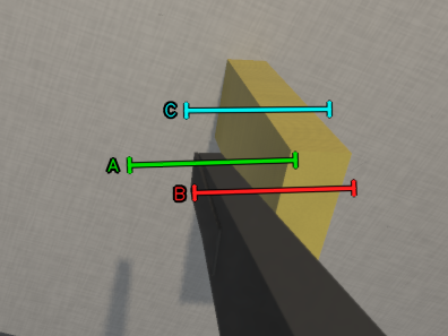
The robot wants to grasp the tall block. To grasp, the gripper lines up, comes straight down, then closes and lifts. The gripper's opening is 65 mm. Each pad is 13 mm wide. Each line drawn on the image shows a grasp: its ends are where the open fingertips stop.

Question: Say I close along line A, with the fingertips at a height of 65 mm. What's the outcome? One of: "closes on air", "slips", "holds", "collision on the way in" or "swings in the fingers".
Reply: collision on the way in
